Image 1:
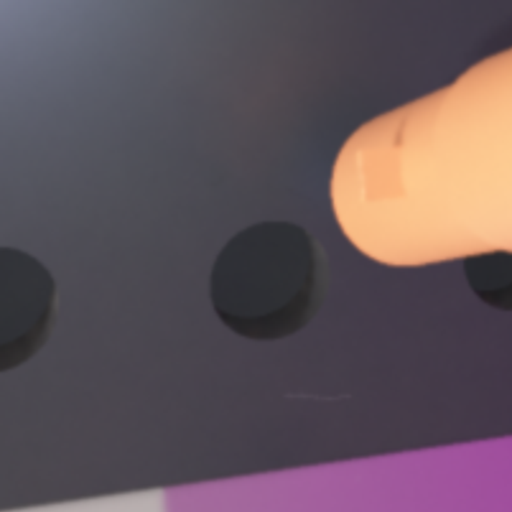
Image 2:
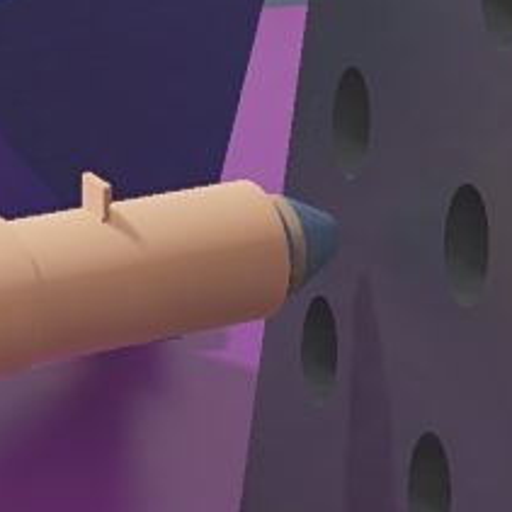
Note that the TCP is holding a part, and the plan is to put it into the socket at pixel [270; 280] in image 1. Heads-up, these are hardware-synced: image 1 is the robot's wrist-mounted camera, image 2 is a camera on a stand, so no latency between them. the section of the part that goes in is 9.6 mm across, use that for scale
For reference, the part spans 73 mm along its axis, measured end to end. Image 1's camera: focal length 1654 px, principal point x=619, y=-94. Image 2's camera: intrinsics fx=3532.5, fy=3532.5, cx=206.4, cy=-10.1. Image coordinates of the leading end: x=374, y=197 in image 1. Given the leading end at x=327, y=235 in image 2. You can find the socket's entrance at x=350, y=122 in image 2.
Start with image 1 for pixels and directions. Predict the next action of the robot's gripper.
Tilt the part's back end 5° left and 15° down in the image, pivoting on its leading end. Shift the part 8.9 mm left and 7.6 mm down in the image. Then push it straight in.
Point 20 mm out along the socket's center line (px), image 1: x=318, y=337
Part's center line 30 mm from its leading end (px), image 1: x=500, y=159
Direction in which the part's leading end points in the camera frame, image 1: [-0.45, 0.25, 0.86]
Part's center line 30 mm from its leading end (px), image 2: x=52, y=287
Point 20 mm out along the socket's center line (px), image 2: x=153, y=116
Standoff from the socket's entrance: 3.5 mm
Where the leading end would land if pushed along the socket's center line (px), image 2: x=362, y=236
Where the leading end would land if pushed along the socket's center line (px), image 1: x=365, y=190
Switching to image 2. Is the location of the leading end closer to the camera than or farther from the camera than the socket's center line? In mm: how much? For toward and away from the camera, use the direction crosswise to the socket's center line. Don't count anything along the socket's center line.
Closer, 4.1 mm
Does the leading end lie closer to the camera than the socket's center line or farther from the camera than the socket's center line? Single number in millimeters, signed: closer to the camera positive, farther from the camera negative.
4.1
